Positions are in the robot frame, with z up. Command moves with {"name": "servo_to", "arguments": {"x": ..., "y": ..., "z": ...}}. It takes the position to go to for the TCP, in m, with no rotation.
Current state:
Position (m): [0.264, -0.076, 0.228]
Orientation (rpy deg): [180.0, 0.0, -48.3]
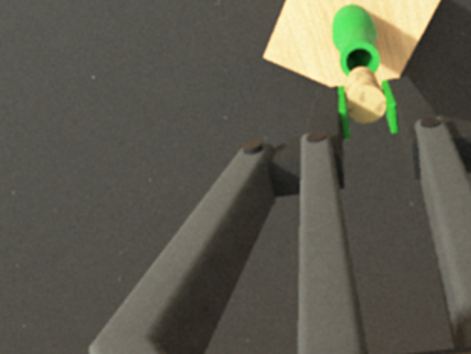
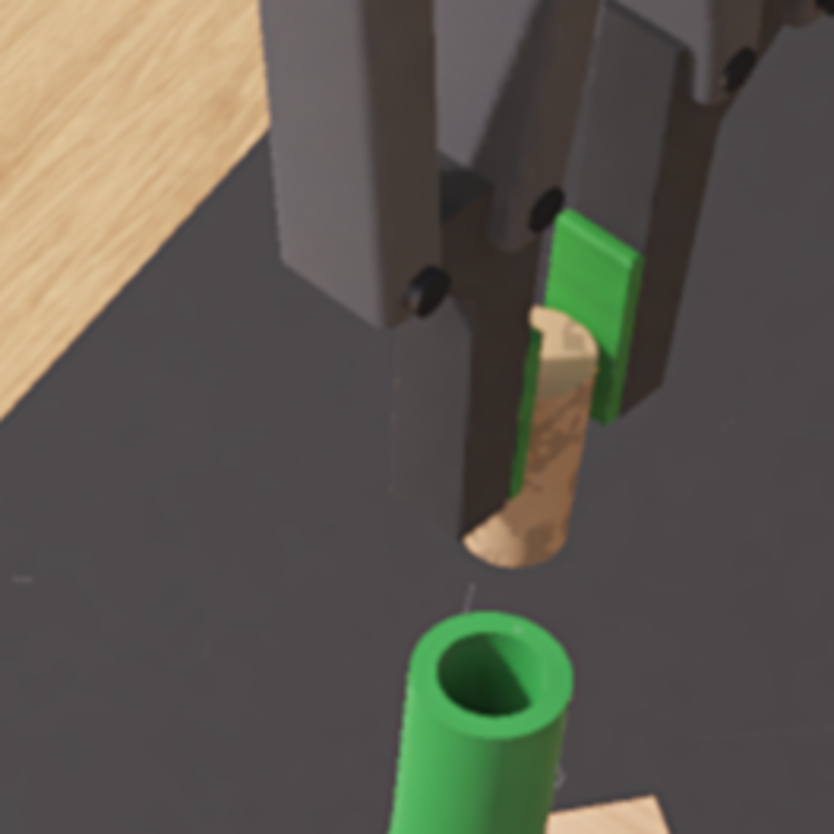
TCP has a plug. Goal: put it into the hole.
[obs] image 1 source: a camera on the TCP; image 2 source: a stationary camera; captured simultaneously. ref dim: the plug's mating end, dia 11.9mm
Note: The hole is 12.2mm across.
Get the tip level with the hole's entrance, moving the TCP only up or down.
{"name": "servo_to", "arguments": {"x": 0.264, "y": -0.076, "z": 0.203}}
